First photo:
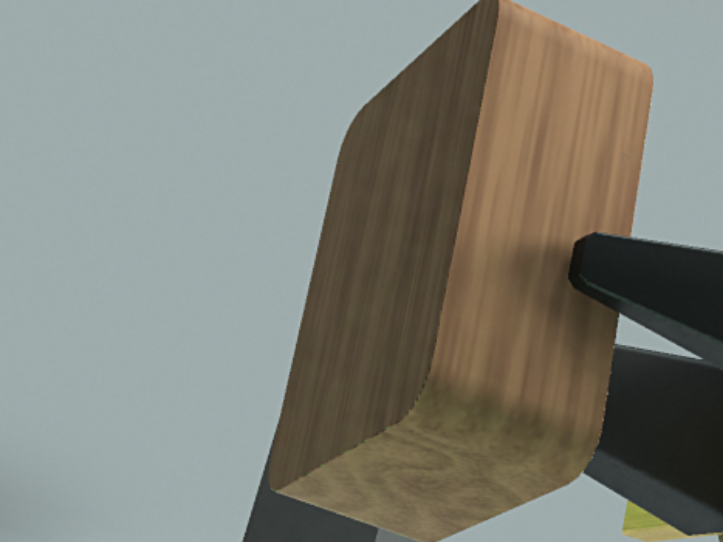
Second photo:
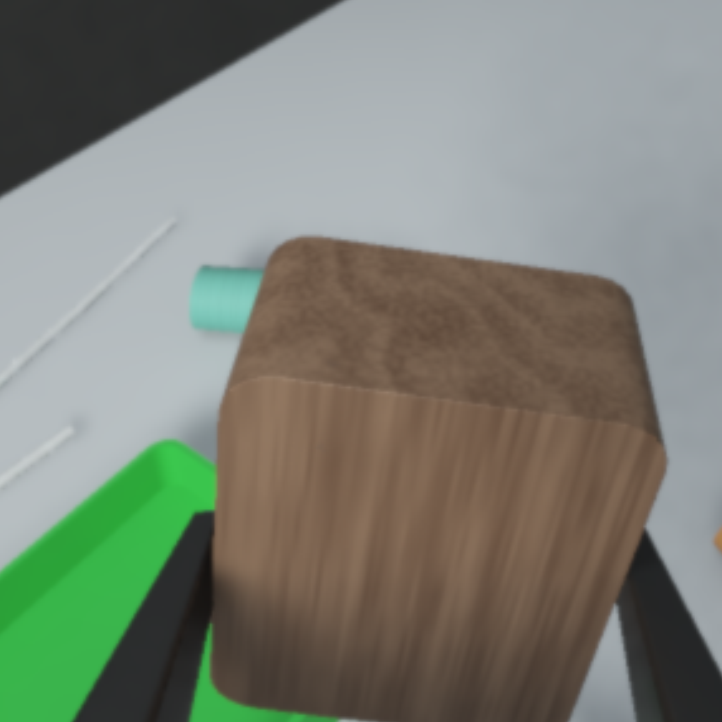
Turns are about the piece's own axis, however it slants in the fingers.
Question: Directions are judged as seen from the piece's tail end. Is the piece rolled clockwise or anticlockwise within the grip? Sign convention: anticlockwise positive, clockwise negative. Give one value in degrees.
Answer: -8

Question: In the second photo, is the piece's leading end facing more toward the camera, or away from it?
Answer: Away

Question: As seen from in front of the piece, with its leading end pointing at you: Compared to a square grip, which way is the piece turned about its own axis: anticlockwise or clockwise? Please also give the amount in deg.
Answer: Anticlockwise, 8°

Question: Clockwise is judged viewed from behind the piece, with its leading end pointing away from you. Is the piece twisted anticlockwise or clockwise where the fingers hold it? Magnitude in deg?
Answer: Clockwise, 8°

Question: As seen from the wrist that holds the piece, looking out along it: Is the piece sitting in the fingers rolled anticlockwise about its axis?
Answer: No
